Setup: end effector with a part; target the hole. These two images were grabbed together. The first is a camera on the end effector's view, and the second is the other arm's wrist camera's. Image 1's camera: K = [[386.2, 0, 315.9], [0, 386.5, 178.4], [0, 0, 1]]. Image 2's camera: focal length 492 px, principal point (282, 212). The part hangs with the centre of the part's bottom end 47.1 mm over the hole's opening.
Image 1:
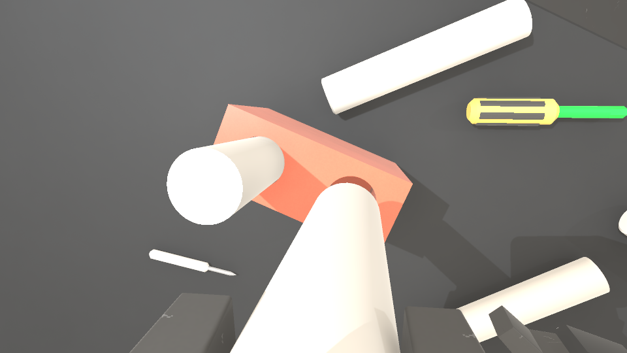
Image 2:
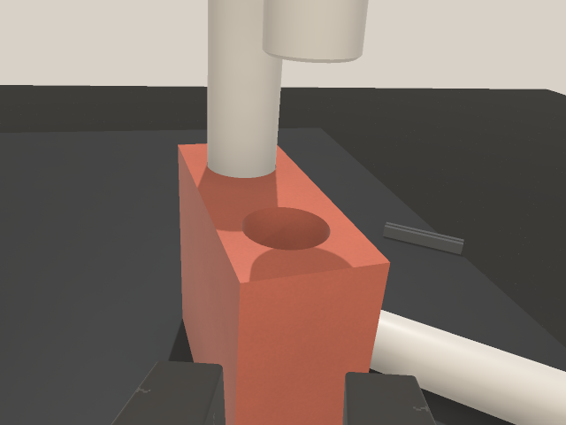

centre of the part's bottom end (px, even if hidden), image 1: (346, 215)
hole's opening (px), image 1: (350, 201)
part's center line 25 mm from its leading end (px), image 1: (342, 236)
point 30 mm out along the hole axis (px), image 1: (349, 217)
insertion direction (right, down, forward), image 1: [0.10, -0.16, 0.98]
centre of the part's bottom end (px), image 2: (311, 55)
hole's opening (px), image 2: (285, 226)
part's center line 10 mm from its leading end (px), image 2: (314, 12)
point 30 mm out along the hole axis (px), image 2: (294, 125)
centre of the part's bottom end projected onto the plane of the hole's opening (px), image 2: (296, 221)
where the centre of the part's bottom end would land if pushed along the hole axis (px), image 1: (348, 191)
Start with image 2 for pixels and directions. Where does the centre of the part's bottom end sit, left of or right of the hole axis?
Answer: right
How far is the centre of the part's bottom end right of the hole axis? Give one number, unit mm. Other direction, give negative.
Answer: +3
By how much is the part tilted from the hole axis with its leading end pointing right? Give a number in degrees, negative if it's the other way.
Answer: +1
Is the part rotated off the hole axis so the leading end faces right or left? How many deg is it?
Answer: 1 deg right
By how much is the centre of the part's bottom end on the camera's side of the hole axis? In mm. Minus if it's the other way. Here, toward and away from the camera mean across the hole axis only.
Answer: -4
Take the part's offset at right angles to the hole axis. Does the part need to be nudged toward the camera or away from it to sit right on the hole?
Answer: Toward it
